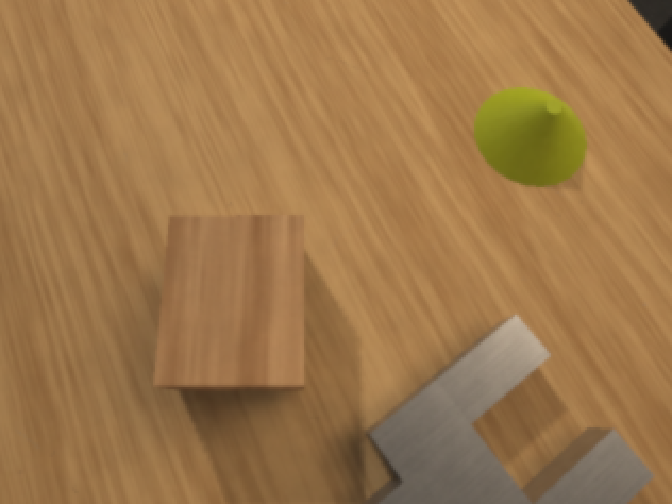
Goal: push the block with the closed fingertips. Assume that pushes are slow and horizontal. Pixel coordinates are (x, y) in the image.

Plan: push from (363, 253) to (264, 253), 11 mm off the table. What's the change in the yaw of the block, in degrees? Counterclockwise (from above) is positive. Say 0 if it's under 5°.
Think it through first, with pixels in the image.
In the image, it goes mostly left.
The center of mass is at (238, 305).
The push's line passes above the center of mass.
Pushing left, above the center of mass, turns it counterclockwise.
Answer: 41
